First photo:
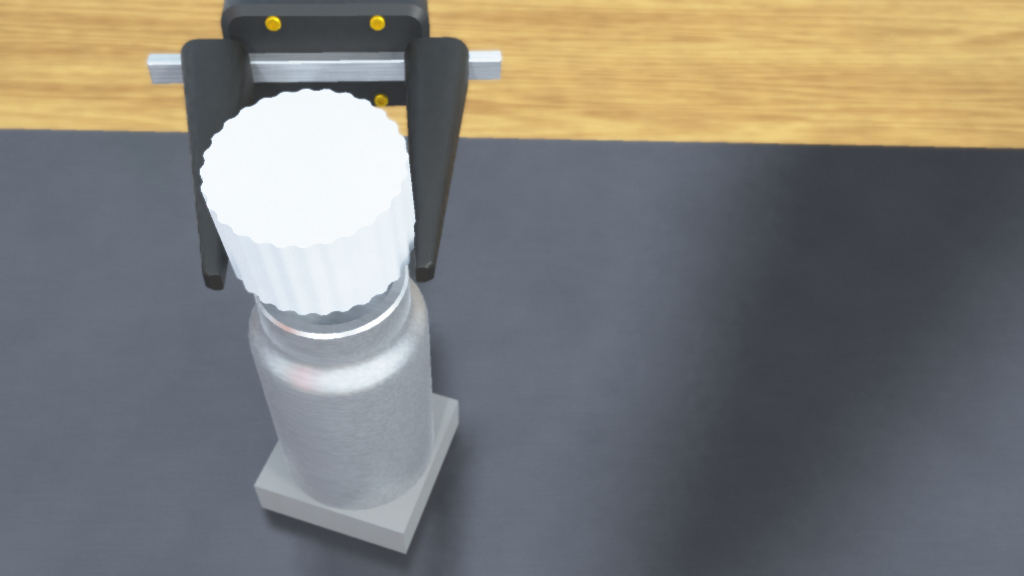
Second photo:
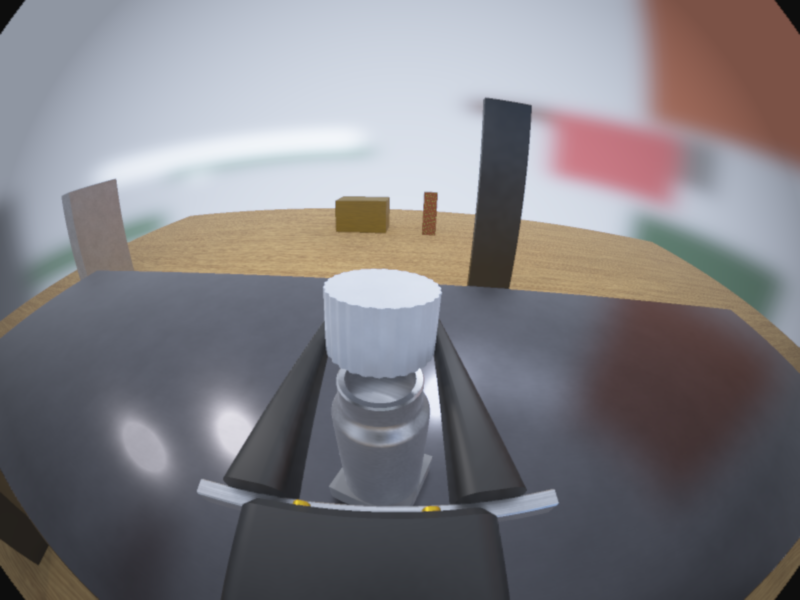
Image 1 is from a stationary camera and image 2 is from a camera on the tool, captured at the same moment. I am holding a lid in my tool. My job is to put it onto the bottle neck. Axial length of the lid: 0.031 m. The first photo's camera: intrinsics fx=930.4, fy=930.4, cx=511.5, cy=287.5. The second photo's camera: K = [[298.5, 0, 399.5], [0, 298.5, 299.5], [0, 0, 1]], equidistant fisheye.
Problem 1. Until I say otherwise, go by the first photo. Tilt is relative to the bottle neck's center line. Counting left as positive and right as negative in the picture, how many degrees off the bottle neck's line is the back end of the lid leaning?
3°

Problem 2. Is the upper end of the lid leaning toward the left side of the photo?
Yes

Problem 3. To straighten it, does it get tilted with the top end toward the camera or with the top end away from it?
Top away

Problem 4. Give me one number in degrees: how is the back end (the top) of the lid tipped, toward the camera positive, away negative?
+6°

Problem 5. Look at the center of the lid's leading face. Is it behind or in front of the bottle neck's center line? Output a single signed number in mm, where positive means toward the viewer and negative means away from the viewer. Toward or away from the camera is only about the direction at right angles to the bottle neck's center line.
1

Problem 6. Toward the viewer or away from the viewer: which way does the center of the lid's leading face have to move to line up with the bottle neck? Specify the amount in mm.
Away, 1 mm

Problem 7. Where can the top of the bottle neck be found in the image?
[331, 274]

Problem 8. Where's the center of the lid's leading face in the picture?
[323, 235]

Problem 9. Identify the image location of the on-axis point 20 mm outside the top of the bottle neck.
[323, 229]

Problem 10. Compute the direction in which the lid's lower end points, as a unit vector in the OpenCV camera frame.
[-0.02, 0.54, 0.84]

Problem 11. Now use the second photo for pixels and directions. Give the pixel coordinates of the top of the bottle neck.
[380, 376]

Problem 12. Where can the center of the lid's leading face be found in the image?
[380, 346]

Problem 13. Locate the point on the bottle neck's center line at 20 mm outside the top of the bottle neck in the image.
[379, 345]

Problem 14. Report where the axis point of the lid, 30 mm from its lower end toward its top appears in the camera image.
[382, 287]

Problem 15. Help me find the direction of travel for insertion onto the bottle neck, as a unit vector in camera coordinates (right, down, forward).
[-0.03, 0.89, 0.46]

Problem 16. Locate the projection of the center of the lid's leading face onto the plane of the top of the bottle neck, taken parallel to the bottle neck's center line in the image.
[380, 374]

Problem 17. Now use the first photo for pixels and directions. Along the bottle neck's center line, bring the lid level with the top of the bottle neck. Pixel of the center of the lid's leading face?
[330, 277]

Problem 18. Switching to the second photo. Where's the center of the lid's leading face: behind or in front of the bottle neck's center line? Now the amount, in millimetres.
Behind, 1 mm

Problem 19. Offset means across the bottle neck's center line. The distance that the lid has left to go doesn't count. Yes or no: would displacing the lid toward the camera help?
Yes
